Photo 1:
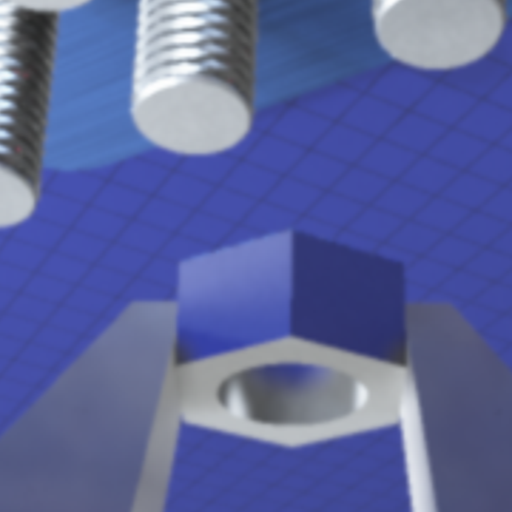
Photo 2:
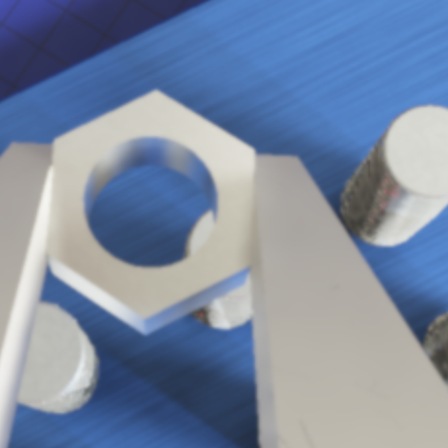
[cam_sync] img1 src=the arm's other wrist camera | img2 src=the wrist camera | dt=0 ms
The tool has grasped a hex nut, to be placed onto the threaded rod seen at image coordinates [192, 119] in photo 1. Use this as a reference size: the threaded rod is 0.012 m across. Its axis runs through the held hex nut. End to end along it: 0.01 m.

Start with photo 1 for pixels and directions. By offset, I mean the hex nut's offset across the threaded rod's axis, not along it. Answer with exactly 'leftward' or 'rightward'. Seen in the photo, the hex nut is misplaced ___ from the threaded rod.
rightward

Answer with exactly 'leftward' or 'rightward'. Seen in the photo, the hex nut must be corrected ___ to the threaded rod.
leftward

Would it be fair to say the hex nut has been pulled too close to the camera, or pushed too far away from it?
pulled

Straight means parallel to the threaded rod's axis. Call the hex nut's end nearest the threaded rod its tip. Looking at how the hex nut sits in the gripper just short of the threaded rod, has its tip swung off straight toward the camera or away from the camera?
Its tip has swung 3° toward the camera.

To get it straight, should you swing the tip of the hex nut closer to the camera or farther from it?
farther
